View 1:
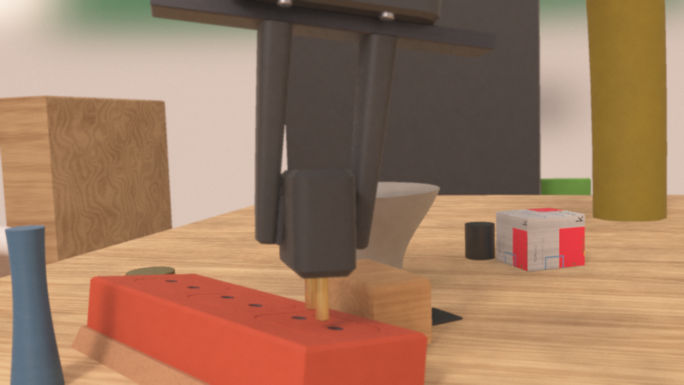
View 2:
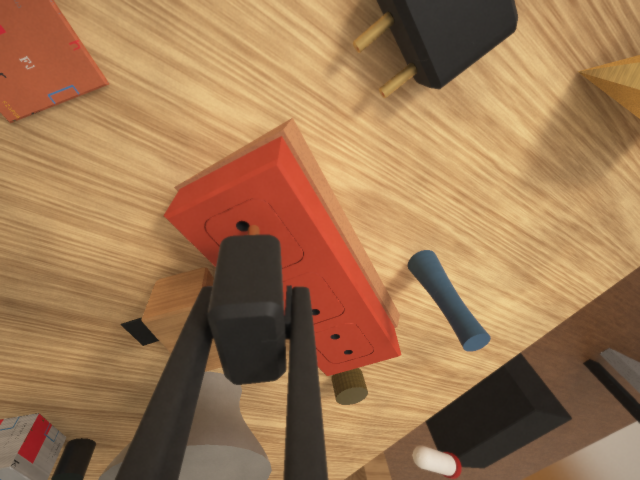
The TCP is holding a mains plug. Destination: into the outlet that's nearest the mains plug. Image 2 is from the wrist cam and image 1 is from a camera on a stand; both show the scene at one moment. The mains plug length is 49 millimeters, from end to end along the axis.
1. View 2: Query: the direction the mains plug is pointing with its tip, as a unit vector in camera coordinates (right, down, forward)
[-0.13, -0.63, 0.77]
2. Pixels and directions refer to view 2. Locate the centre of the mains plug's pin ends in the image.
(255,246)
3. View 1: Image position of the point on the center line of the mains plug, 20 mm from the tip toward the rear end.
(315,255)
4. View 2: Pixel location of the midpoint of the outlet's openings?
(256,242)
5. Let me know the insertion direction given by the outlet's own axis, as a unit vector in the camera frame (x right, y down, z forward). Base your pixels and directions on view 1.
[-0.07, 1.00, 0.00]
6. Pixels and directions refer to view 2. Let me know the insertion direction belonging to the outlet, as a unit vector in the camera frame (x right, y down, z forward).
[-0.04, -0.64, 0.77]
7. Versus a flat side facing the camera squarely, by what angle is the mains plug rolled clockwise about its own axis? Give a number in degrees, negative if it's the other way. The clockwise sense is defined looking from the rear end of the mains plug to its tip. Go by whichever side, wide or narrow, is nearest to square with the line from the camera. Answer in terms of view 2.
-6
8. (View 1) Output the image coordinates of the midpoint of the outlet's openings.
(316,323)
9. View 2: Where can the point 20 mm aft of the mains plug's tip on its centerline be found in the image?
(254,282)
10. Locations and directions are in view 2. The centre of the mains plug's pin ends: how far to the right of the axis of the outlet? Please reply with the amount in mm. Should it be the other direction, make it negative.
0.2
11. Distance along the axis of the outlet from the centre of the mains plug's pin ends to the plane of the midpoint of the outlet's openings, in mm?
2.7 mm
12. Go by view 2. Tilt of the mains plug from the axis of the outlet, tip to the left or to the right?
Left
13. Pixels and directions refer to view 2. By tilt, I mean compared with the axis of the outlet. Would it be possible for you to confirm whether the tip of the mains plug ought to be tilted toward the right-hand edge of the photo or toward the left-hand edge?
It ought to be tilted toward the right-hand edge.
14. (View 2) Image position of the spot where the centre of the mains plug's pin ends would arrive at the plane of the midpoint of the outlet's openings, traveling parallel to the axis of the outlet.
(256,242)
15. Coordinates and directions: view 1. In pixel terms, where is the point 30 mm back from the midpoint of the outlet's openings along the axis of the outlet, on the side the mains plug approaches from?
(323,234)
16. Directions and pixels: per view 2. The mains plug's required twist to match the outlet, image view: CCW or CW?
CCW
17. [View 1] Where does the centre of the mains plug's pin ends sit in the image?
(316,314)
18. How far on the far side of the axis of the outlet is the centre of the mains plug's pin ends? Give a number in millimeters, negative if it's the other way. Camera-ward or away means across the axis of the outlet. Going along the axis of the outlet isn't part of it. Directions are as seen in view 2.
0.3
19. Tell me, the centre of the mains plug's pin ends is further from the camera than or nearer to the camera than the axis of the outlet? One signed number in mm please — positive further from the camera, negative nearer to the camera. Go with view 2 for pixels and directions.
0.3
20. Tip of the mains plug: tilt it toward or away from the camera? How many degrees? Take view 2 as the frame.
Toward, 2°
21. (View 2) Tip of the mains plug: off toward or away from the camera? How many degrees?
Away, 2°
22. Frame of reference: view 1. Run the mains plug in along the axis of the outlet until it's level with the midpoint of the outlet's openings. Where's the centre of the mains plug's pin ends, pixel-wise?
(316,322)
